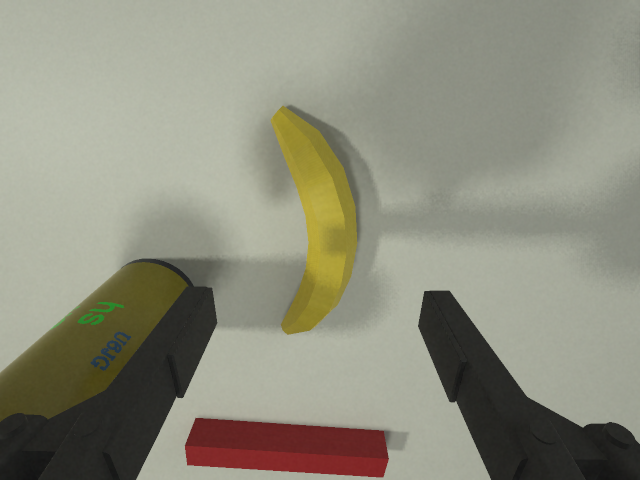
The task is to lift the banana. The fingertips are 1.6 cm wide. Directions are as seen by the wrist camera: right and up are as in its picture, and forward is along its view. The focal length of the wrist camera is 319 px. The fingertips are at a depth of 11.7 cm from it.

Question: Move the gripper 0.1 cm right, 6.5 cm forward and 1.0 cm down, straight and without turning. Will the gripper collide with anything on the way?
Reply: No.
